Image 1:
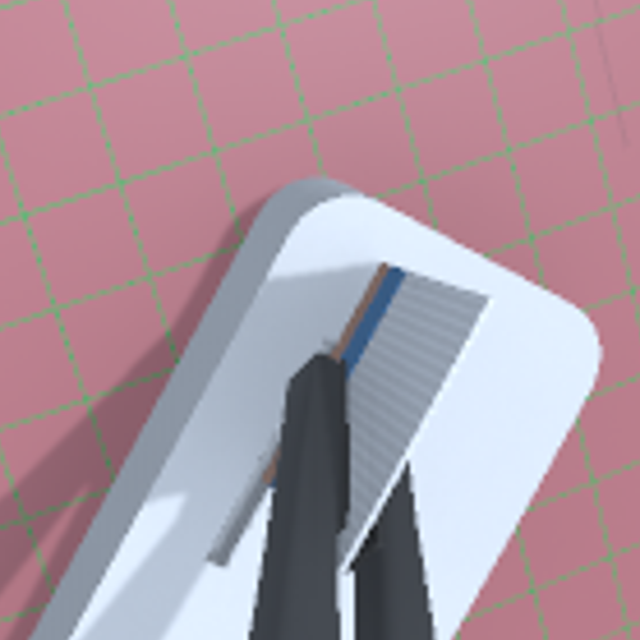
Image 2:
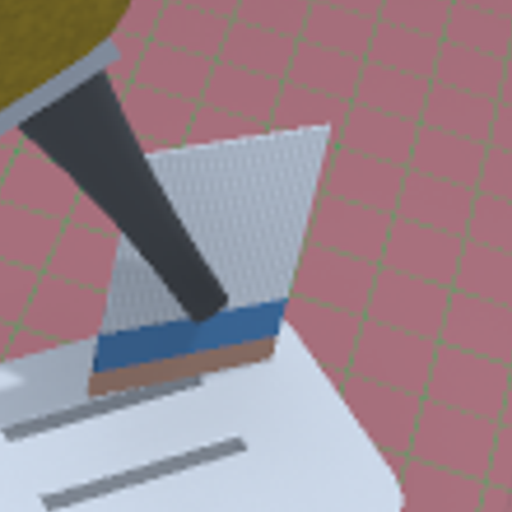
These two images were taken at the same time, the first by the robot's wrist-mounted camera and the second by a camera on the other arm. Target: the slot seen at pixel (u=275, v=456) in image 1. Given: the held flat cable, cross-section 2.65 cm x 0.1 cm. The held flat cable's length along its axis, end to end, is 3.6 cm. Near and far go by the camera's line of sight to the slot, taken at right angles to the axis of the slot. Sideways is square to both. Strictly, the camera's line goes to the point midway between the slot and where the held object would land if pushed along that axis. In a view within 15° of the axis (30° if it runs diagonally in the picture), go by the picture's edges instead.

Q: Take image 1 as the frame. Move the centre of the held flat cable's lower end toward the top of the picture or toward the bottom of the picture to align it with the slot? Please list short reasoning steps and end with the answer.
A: Leading end at (325, 372), slot at (275, 456)
Gap along the axis ≈ 1.1 mm
Pushed straight in, it lands at (322, 369)
Its miss has a component of 82.9 px toward the top of the picture
Scale that way ≈ 8.82 px/mm
Offset = 82.9 / 8.82 = 9.4 mm
Answer: down
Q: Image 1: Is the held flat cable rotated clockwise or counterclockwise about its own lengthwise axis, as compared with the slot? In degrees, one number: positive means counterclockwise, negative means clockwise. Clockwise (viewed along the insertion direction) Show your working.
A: Across its leading end, its midline runs from (266, 478) to (384, 265)
Matched to the slot, that would run from (269, 480) to (381, 263)
So it's rolled about 2° clockwise
Answer: -2
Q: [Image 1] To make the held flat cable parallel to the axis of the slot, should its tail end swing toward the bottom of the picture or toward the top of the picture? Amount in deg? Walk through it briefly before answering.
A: Leading end at (325, 372)
30 mm back along its center line: (400, 423)
If it were straight, that would be at (420, 460)
The difference has a component of 38.7 px toward the top of the picture
At about 10.6 px/mm, that's 38.7 / 10.6 = 3.7 mm
Its tail end leans asin(3.7 / 30) = 7° that way, so its leading end points toward the bottom of the picture
Answer: down, 7 degrees
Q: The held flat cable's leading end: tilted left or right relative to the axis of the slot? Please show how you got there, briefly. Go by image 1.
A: Leading end at (325, 372)
30 mm back along its center line: (400, 423)
If it were straight, that would be at (420, 460)
The difference has a component of 19.5 px left
At about 10.7 px/mm, that's 19.5 / 10.7 = 1.8 mm
Its tail end leans asin(1.8 / 30) = 3° that way, so its leading end points right
Answer: right
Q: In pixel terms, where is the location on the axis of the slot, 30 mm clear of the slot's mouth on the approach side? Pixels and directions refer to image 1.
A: (359, 559)
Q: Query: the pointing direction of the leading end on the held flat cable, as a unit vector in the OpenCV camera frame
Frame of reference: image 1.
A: [-0.22, 0.03, 0.98]
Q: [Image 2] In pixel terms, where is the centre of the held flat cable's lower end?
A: (181, 376)
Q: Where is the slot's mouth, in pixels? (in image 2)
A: (104, 404)
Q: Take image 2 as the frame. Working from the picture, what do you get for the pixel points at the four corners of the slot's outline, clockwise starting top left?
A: (0, 427), (196, 369), (205, 382), (8, 440)
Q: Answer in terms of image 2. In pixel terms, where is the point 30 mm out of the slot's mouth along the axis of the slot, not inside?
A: (143, 232)
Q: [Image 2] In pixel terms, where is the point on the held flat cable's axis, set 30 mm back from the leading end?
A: (226, 181)
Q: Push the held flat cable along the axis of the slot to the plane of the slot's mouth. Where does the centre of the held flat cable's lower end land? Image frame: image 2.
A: (179, 382)
